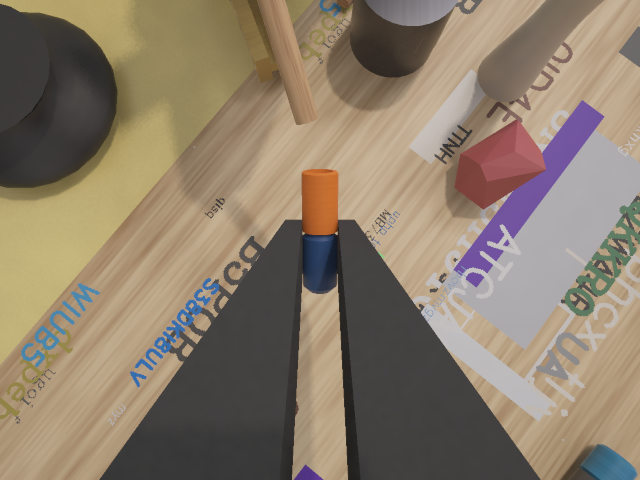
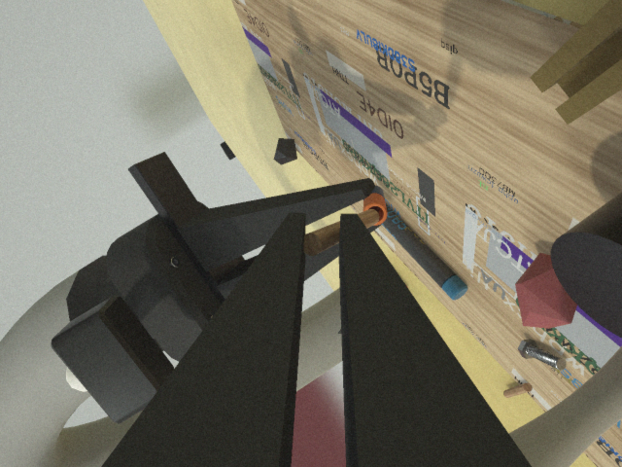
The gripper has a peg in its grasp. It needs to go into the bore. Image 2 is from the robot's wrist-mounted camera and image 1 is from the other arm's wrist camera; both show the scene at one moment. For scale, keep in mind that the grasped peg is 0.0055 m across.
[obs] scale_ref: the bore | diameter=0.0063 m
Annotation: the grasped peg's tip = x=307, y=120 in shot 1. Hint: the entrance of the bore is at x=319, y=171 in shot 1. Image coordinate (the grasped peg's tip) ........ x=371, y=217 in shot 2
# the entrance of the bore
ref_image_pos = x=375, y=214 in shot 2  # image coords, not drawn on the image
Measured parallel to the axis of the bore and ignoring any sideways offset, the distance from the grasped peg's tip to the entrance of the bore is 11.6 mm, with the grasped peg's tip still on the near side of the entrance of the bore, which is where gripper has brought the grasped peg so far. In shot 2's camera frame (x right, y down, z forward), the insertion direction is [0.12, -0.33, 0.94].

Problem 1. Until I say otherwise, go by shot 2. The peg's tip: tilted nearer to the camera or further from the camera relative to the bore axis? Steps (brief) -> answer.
Tip at x=371, y=217
30 mm back along its center line: x=339, y=231
If it were straight, that would be at x=373, y=249
The difference has a component of 17.7 px nearer to the camera
At about 3.41 px/mm, that's 17.7 / 3.41 = 5.2 mm
Its tail end leans asin(5.2 / 30) = 10° that way, so its tip points further from the camera
So: Further
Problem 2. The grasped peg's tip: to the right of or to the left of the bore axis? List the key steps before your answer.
Tip at x=371, y=217, bore at x=375, y=214
Gap along the axis ≈ 11.6 mm
Pushed straight in, it lands at x=371, y=207
Its miss has a component of 3.7 px to the left
Scale that way ≈ 2.74 px/mm
Offset = 3.7 / 2.74 = 1.4 mm
So: Left
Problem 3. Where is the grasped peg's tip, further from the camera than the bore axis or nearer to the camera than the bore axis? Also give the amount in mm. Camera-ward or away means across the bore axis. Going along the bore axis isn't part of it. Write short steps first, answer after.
Shot 2: tip at x=371, y=217, bore at x=375, y=214
Shot 1: tip at x=307, y=120, bore at x=319, y=171
Let g be the gap along the axis, d the offset away from shot 2's camera, and s the offset to the right in shot 2
s ≈ -1.3 mm
In shot 2 it looks 0.8 mm out along the axis: 0.29 g + 0.96 d + 0.01 s = 0.8
In shot 1 it looks 11.5 mm out along the axis: 0.99 g - 0.06 d + 0.13 s = 11.5
Solving: g = 11.6 mm, d = -2.7 mm
So: 2.7 mm nearer
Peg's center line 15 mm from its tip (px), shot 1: x=286, y=52
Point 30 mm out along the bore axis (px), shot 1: x=319, y=32
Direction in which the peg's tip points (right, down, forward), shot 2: [0.42, -0.17, 0.89]
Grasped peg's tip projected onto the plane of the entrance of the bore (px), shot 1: x=307, y=171
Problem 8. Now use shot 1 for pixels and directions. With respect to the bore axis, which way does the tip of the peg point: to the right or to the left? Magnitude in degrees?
16 degrees right
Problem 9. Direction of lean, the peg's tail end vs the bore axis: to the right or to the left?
Left
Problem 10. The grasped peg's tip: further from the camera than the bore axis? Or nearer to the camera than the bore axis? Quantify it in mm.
0.1 mm nearer
